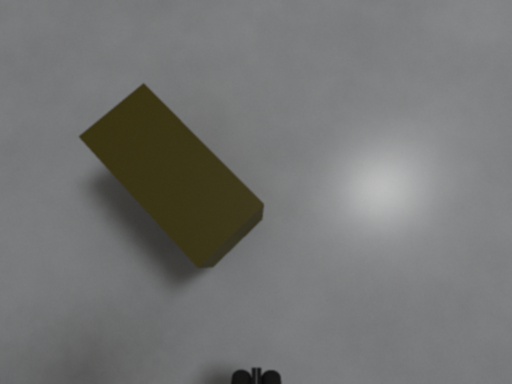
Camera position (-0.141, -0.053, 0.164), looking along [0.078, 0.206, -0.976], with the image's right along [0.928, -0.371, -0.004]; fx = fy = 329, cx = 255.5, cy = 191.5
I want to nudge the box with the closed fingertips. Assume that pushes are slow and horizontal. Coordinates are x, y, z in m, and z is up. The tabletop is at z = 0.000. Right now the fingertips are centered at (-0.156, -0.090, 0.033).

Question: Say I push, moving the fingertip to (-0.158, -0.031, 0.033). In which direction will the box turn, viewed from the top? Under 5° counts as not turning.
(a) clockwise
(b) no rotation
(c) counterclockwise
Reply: b

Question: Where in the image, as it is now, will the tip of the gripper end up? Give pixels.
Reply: (197, 230)

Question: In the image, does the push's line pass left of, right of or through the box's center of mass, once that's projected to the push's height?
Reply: Through it

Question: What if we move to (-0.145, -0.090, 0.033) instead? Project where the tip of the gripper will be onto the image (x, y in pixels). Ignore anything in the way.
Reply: (284, 366)

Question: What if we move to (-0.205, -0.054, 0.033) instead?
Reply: (100, 333)

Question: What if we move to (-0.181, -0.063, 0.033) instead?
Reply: (169, 333)
